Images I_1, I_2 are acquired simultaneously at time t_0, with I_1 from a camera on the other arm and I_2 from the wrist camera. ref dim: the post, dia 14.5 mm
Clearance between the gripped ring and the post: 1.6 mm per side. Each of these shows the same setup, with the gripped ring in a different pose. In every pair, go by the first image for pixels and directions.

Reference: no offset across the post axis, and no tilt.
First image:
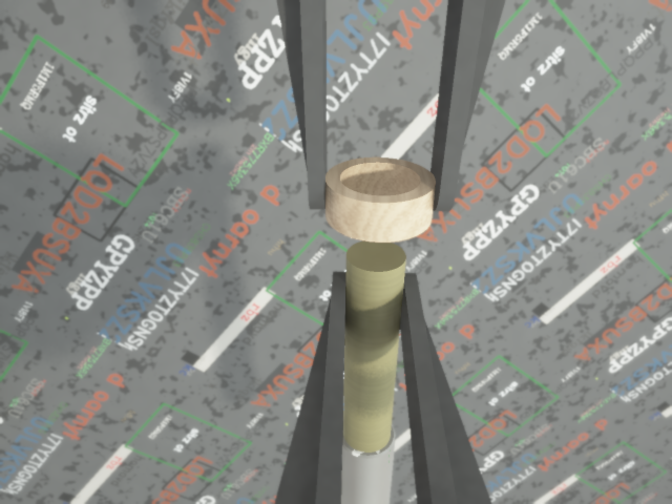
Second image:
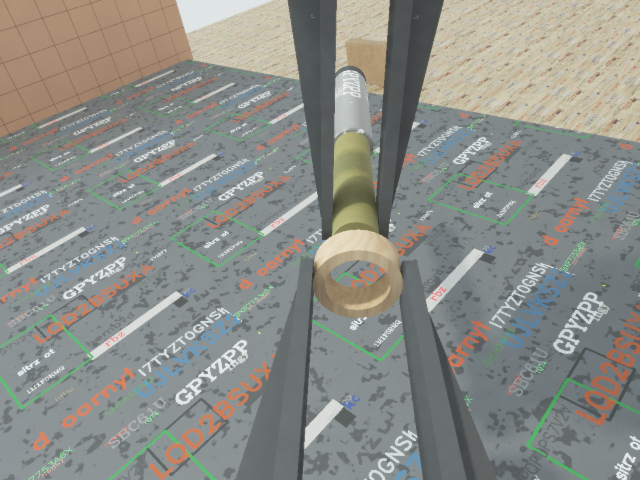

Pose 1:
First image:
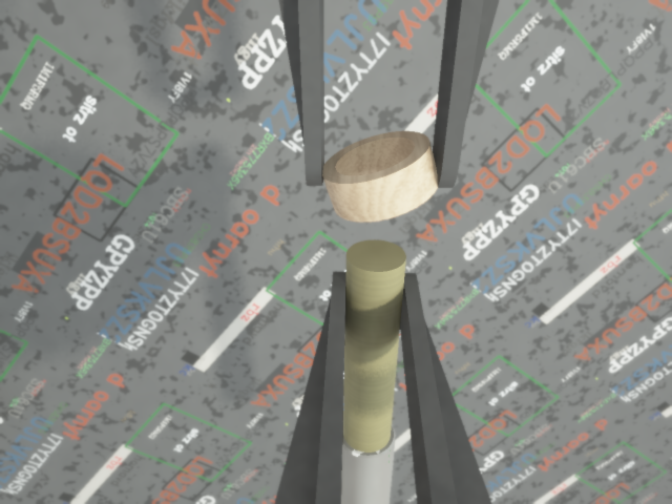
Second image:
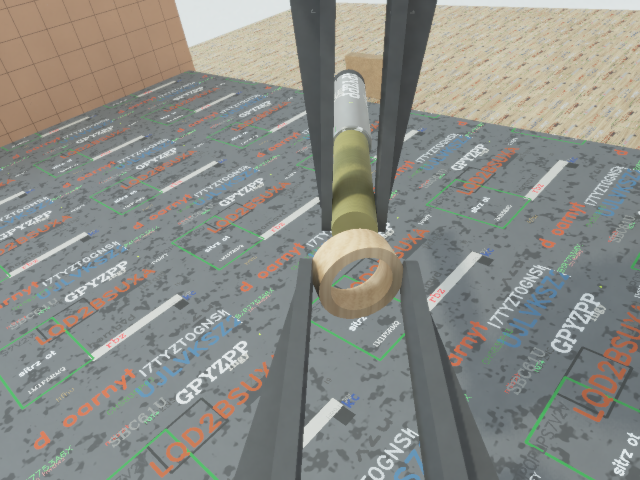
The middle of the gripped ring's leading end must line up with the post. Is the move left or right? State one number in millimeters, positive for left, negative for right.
1
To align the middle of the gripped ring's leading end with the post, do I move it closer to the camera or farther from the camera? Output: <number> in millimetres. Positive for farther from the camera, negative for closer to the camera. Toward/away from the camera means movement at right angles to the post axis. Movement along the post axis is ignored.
-1
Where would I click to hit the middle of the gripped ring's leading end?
x=385, y=193
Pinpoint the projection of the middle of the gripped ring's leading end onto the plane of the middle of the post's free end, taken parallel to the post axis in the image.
x=382, y=253

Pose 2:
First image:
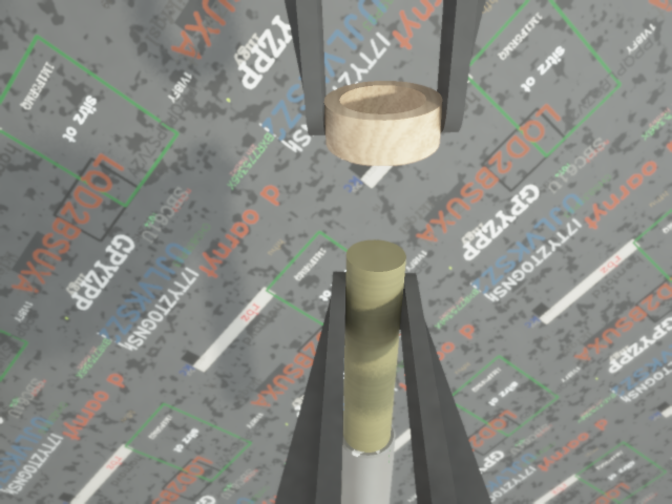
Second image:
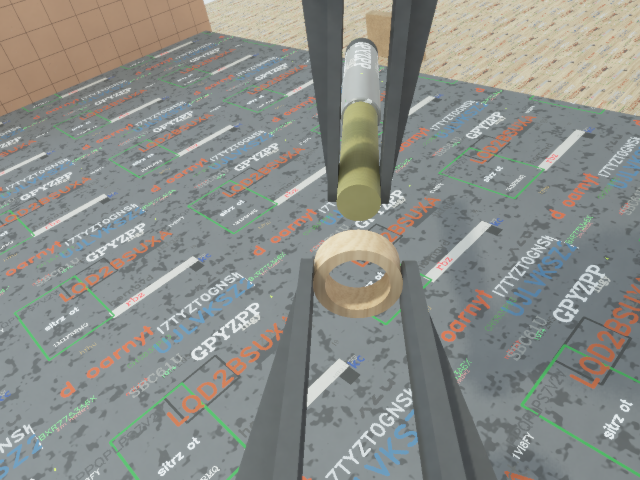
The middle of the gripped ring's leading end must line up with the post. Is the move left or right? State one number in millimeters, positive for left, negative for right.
0
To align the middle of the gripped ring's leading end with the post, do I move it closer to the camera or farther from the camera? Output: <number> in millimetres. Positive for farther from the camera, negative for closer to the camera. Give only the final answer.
-2
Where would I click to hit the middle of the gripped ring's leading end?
x=382, y=142
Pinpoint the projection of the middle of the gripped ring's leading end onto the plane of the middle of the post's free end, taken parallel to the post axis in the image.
x=376, y=250
